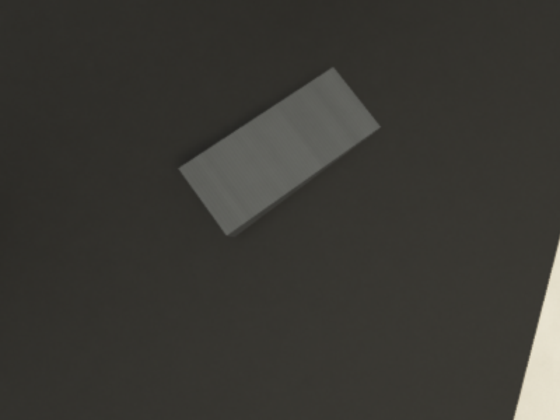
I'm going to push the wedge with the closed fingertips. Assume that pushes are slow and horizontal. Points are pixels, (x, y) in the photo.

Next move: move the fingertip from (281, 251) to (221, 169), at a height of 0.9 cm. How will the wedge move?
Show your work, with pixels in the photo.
In the photo, it goes mostly up.
The center of mass is at (265, 162).
The push's line passes left of the center of mass.
Pushing up, left of the center of mass, turns it clockwise.
Answer: It slides, and turns clockwise by about 35° (seen from above).
